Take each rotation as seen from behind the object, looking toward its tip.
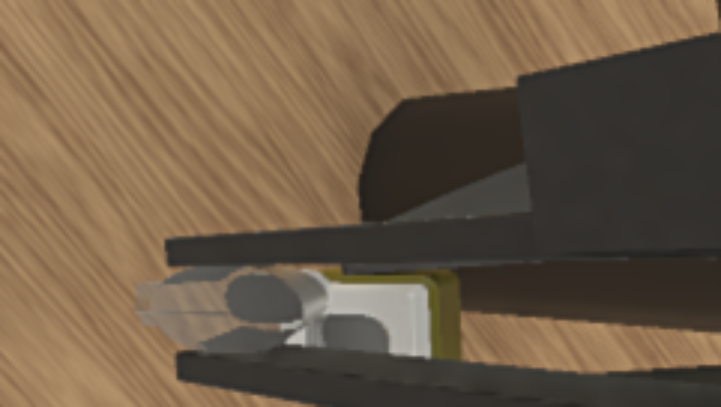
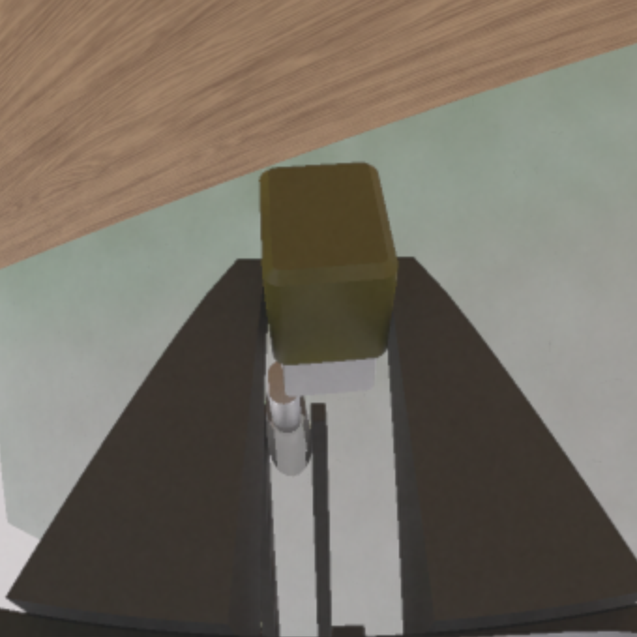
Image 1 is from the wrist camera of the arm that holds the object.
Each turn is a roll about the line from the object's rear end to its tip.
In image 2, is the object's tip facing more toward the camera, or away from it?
Toward

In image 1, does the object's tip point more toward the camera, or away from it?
Away
